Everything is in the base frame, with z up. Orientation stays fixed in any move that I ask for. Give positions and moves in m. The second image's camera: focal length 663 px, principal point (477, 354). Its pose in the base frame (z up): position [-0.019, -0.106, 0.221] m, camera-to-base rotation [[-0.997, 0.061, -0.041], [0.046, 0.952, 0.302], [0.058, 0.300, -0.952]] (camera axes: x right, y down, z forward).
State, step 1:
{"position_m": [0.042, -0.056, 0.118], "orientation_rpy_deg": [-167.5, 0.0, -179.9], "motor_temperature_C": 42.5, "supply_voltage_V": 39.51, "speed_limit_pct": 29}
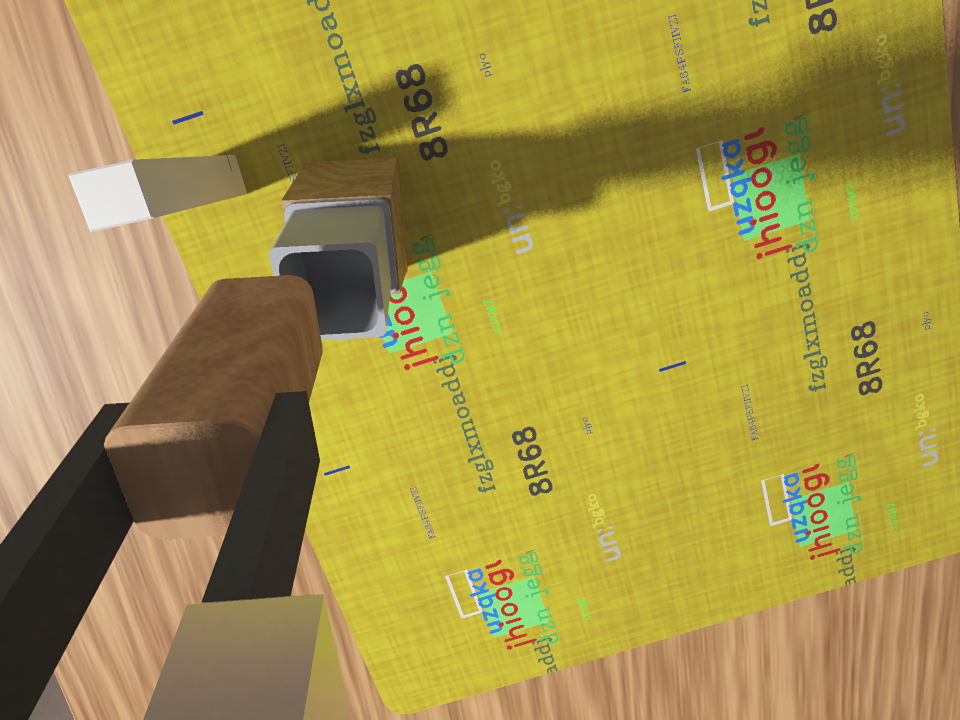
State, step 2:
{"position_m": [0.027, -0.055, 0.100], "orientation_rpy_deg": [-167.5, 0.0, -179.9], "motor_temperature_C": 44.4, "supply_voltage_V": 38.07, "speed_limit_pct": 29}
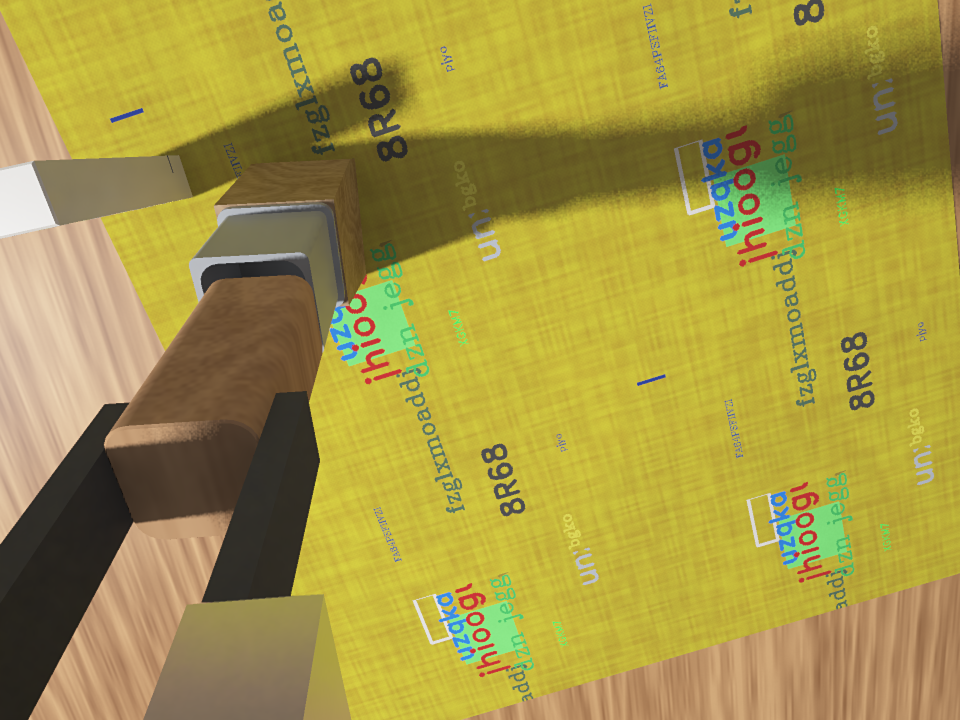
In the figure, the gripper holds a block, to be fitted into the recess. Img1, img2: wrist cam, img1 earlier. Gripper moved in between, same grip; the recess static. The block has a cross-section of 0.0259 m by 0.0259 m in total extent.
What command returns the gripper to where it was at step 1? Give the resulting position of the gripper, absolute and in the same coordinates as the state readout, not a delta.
[0.042, -0.056, 0.118]
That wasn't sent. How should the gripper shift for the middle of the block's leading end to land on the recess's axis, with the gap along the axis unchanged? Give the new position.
[0.031, -0.055, 0.100]
